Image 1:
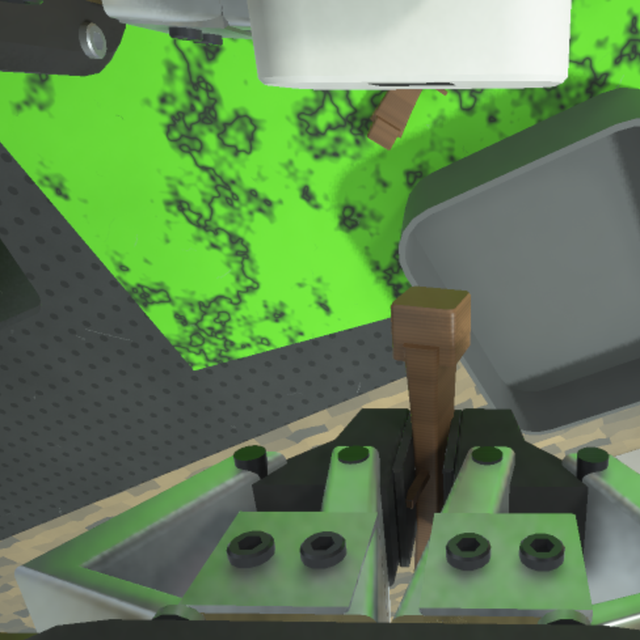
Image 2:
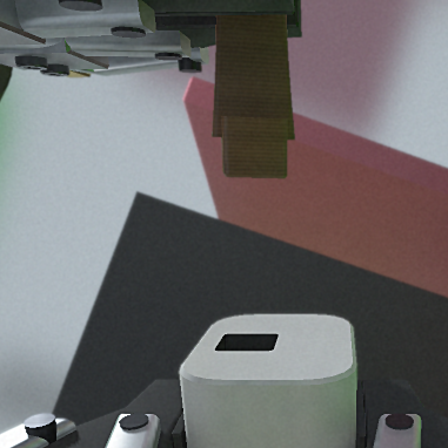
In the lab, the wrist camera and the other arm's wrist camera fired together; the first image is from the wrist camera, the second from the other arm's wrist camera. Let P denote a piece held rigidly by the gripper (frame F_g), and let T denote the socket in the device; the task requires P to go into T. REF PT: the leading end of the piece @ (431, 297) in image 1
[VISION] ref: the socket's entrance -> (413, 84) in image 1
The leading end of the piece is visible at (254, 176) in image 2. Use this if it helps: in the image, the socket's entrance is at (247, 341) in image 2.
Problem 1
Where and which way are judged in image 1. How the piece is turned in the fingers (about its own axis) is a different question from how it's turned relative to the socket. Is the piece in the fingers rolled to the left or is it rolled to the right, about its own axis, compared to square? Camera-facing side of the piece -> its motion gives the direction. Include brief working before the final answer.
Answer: Across its tip, its midline runs from (401, 294) to (462, 300)
Square in the fingers, that would run from (400, 296) to (463, 298)
So it's rolled about 12° to the left
Answer: Left

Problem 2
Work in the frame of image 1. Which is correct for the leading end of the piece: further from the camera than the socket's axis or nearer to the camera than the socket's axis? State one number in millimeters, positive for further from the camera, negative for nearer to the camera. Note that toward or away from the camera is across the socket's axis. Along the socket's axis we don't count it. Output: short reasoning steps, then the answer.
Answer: Image 1: tip at (431, 297), socket at (413, 84)
Image 2: tip at (254, 176), socket at (247, 341)
Let g be the gap along the axis, d the offset away from image 1's camera, and s the offset to the right in image 1
s ≈ 1.2 mm
In image 1 it looks 28.8 mm out along the axis: 1.0 g + 0.03 d = 28.8
In image 2 it looks 2.6 mm across the axis (right is positive): 0.96 d + 0.28 s = 2.6
Solving: g = 28.7 mm, d = 2.4 mm
Answer: 2.4

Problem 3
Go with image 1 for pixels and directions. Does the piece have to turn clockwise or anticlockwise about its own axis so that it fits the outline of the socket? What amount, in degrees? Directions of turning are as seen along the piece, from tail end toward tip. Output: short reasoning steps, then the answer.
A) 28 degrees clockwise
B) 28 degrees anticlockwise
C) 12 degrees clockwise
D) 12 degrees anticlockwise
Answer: Across its tip, its midline runs from (401, 294) to (462, 300)
Matched to the socket, that would run from (400, 296) to (463, 298)
So it's rolled about 12° anticlockwise
Answer: C

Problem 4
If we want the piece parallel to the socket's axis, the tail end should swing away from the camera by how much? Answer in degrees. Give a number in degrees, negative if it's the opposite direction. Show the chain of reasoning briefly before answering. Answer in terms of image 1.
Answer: If it were straight, the piece would be seen about 106° from end-on
It's seen about 108° from end-on
Its tail end leans 108 - 106 = 2° further from the camera, so its tip points nearer to the camera
Answer: -2

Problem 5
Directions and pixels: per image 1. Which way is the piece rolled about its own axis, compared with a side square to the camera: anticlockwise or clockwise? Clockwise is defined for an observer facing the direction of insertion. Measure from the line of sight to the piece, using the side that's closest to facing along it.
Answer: Anticlockwise
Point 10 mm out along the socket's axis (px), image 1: (417, 167)
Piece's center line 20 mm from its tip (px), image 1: (433, 413)
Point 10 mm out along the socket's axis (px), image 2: (244, 287)
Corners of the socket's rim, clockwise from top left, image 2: (224, 333), (279, 333), (273, 351), (213, 351)
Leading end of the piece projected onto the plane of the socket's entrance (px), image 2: (262, 340)
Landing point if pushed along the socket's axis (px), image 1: (422, 85)
